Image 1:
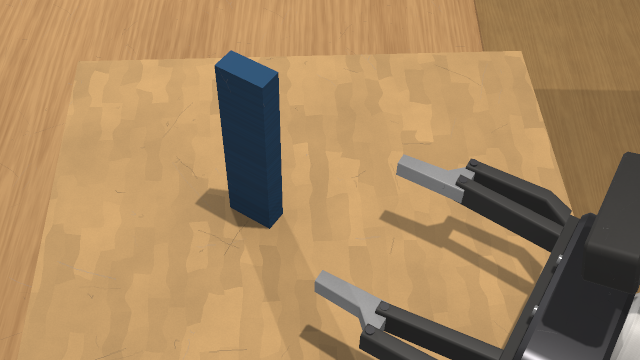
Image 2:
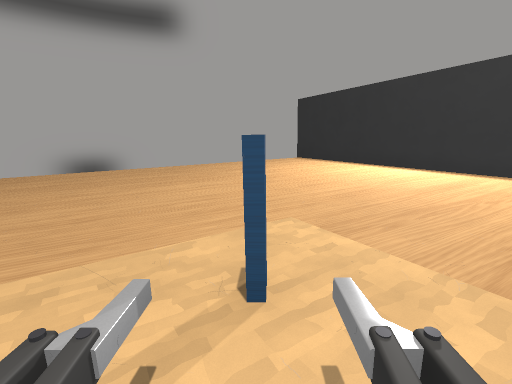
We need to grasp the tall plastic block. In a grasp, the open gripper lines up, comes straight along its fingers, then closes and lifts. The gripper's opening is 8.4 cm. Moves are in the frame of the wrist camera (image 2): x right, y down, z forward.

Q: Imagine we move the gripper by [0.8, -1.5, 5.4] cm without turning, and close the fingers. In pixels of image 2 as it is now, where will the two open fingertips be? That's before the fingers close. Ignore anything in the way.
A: [194, 237] and [320, 235]

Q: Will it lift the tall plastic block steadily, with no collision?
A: No
